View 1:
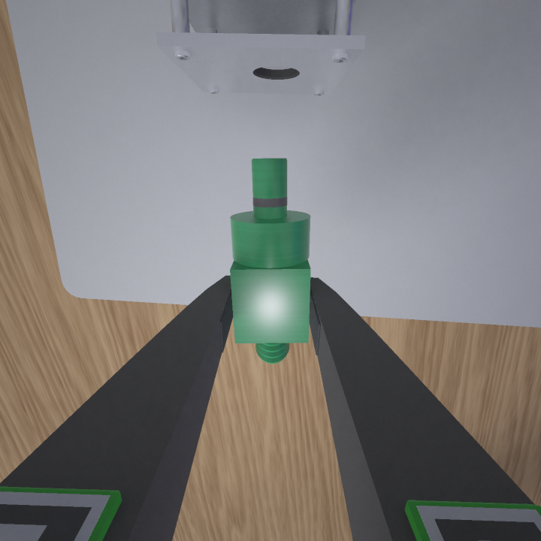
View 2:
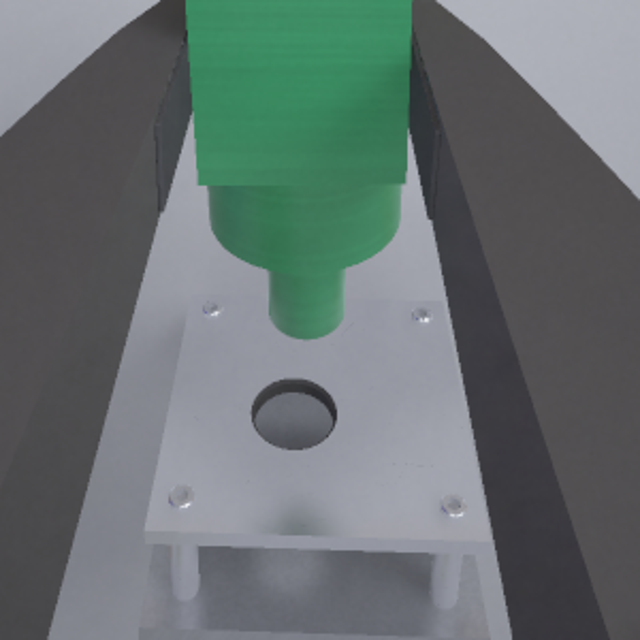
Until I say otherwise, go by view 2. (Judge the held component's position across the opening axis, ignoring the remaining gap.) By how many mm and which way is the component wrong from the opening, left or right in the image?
1.9 mm right
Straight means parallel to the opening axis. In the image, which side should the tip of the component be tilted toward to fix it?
Left
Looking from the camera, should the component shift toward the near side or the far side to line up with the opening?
Far side
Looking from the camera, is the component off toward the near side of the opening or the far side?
Near side
